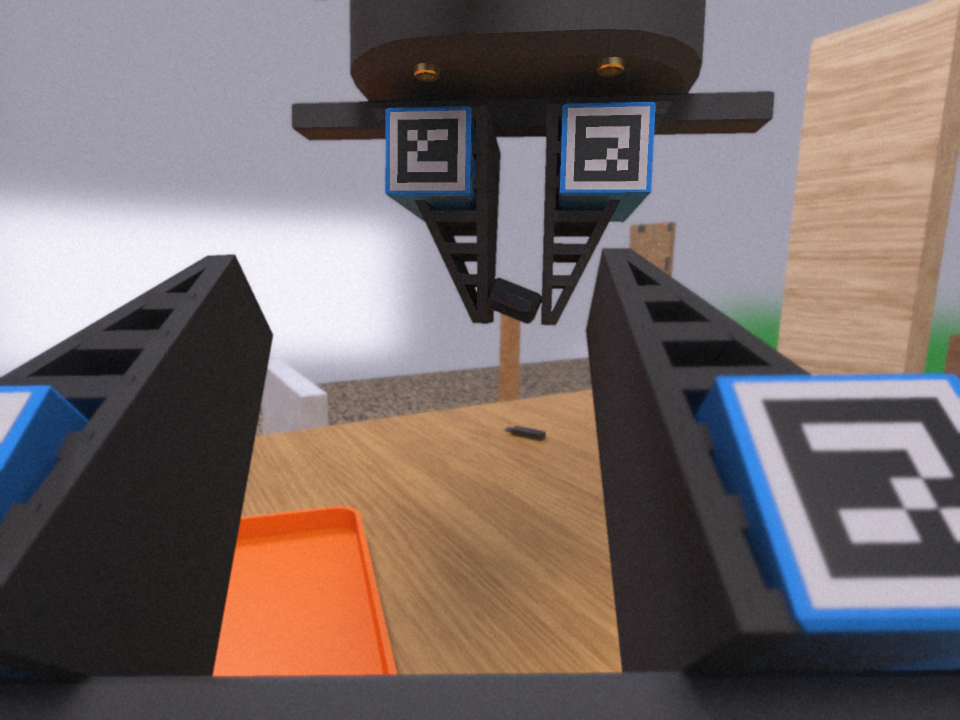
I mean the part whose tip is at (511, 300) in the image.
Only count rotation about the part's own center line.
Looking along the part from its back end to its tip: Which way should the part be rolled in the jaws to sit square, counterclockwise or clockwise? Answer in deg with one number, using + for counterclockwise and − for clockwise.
-20.9

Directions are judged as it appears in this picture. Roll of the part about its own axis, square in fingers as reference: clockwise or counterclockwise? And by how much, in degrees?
clockwise, 20.9 degrees

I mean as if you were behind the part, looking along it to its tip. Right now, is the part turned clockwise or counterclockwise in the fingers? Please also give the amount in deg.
counterclockwise, 20.9 degrees

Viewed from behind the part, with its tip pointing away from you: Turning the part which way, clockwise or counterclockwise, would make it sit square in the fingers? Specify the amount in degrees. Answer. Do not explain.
clockwise, 20.9 degrees
